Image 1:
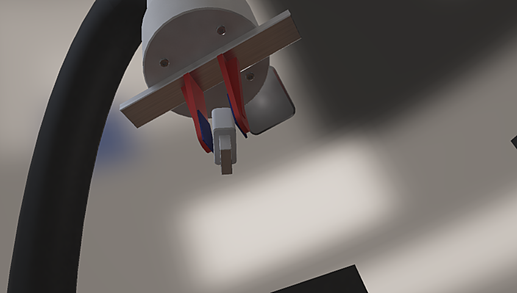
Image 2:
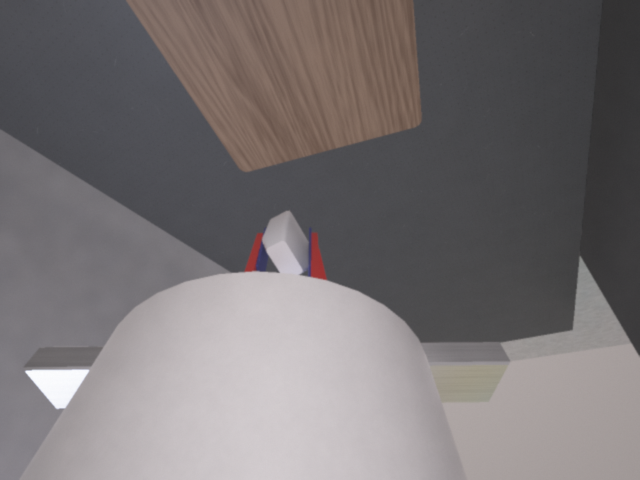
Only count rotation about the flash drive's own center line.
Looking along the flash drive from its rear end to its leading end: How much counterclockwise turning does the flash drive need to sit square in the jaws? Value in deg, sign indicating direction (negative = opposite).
-28
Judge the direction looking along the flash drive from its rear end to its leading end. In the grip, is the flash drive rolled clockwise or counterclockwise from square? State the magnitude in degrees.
Counterclockwise, 28 degrees
